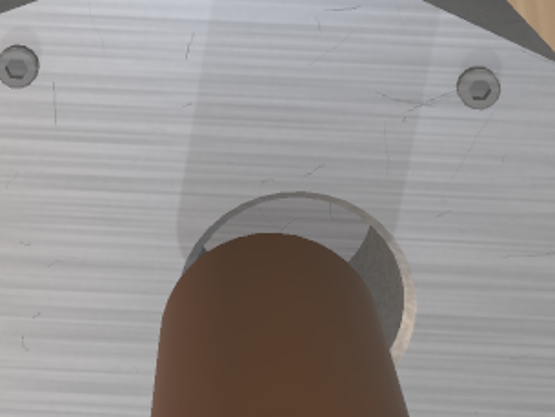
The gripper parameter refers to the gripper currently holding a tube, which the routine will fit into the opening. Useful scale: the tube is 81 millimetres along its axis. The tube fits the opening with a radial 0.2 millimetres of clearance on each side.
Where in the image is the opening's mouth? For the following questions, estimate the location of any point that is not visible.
[296, 305]
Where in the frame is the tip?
[270, 341]
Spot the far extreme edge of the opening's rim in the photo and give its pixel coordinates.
[308, 406]
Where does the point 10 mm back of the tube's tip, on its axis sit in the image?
[275, 388]
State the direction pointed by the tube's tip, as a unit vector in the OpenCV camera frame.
[0.02, -0.08, 1.00]
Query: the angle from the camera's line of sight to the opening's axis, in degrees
27
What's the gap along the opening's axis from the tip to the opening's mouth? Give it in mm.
5.7 mm
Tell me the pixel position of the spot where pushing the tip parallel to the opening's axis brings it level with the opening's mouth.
[268, 314]
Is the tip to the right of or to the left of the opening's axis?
Left
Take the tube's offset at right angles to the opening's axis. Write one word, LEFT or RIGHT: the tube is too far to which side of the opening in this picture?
LEFT
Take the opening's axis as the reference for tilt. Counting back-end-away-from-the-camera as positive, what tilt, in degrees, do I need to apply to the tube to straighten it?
4 degrees
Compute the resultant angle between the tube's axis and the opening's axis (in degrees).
4
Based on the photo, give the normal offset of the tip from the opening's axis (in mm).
3.0
